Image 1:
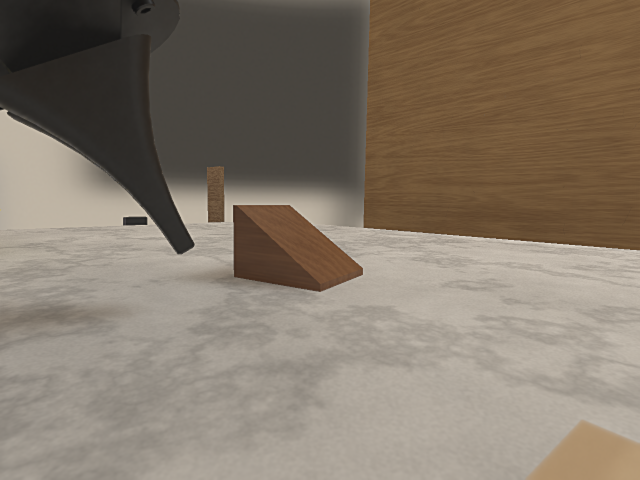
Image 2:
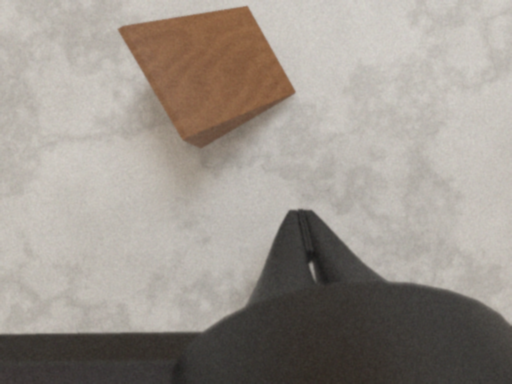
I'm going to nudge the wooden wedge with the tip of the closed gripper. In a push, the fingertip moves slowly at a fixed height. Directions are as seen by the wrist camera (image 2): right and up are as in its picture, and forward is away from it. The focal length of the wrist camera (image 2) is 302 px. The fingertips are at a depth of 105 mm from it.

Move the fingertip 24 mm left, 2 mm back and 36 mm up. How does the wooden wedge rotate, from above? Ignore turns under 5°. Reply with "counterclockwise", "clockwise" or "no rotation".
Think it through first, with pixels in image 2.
The push goes from [299, 214] to [228, 109].
In image 2, it goes mostly up.
The center of mass is at [206, 79]. Projected to the push's height, it's at [203, 72].
The push's line passes through the center of mass.
Pushing up, through the center of mass, slides it with almost no turn.
Answer: no rotation
